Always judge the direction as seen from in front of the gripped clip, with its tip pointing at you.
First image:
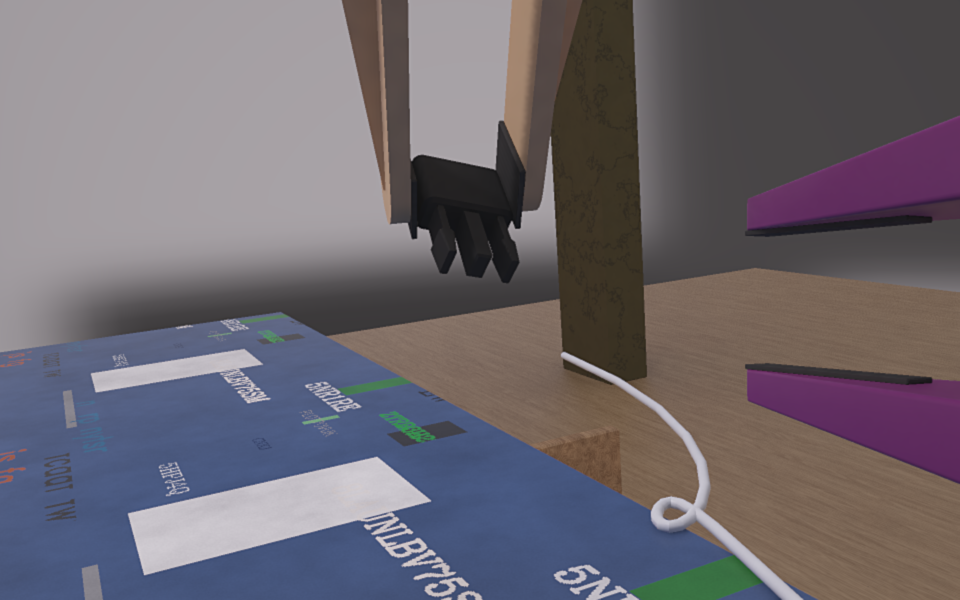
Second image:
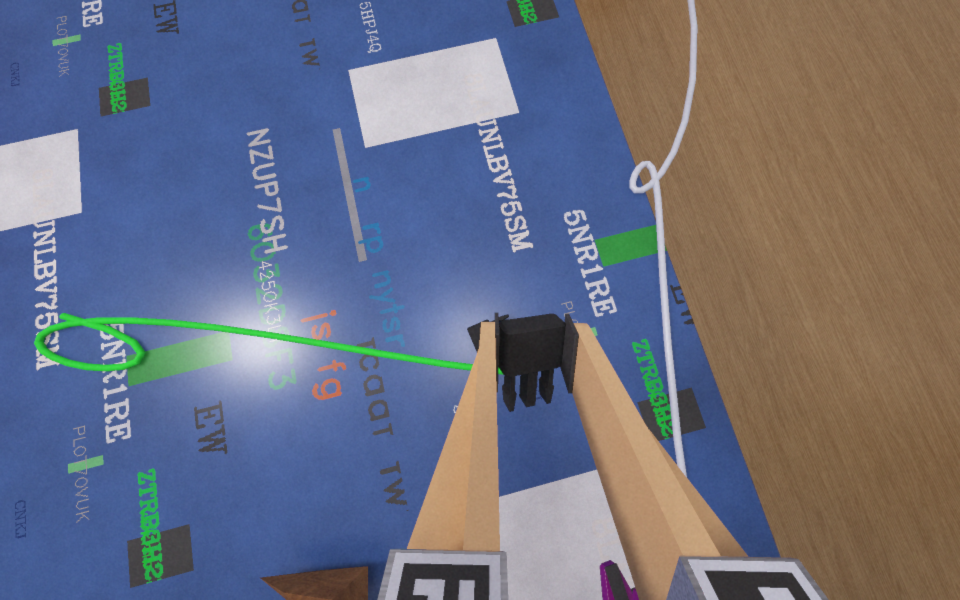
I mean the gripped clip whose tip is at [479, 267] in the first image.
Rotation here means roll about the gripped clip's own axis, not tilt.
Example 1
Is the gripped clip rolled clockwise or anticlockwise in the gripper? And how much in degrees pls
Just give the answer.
19° clockwise

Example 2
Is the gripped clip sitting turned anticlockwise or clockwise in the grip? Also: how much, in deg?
19° clockwise

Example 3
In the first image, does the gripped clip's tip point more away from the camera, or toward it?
Toward
